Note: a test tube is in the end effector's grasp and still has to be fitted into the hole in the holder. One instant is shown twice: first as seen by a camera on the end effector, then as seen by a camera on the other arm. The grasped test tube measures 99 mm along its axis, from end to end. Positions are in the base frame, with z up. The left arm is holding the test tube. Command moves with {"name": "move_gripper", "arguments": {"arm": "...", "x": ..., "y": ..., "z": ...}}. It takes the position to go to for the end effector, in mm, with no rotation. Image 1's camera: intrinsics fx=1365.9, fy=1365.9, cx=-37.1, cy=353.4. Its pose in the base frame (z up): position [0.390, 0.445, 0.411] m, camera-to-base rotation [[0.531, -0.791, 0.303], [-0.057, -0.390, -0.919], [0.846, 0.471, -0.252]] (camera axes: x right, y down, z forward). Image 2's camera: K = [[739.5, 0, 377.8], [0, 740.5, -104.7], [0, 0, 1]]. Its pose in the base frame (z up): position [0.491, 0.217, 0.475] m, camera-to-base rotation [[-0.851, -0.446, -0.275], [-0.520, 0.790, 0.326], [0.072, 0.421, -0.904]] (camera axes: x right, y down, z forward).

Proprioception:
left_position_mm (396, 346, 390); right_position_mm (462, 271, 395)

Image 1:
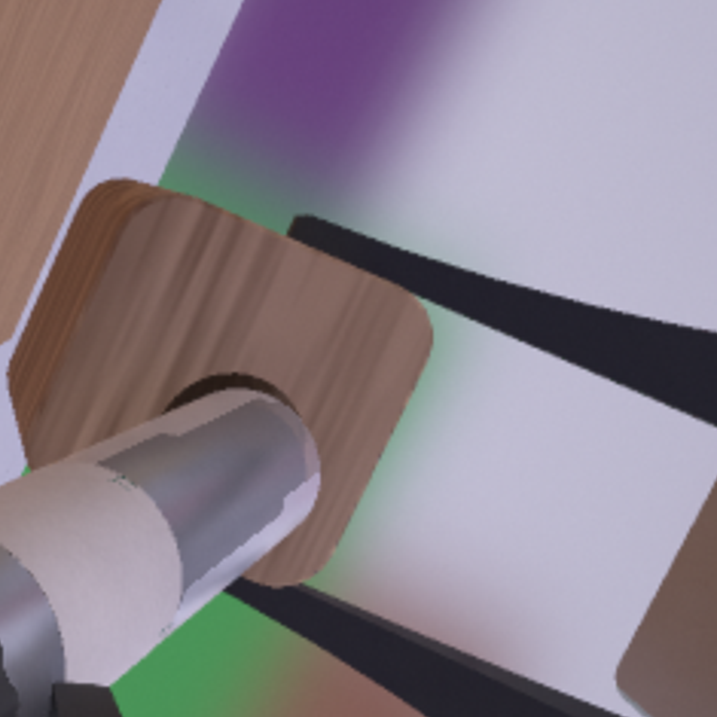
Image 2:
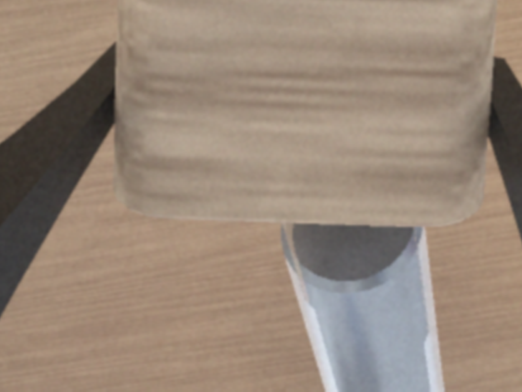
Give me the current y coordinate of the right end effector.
271
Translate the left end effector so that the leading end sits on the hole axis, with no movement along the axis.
{"name": "move_gripper", "arguments": {"arm": "left", "x": 396, "y": 346, "z": 390}}
